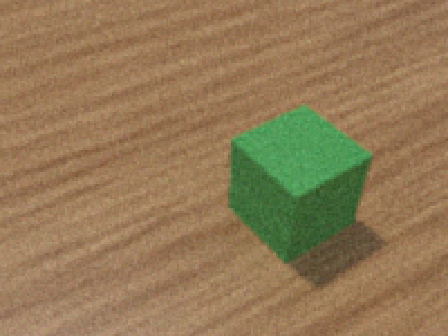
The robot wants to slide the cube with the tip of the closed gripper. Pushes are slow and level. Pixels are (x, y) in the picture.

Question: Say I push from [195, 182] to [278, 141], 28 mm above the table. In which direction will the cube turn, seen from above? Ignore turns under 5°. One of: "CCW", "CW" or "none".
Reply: CW
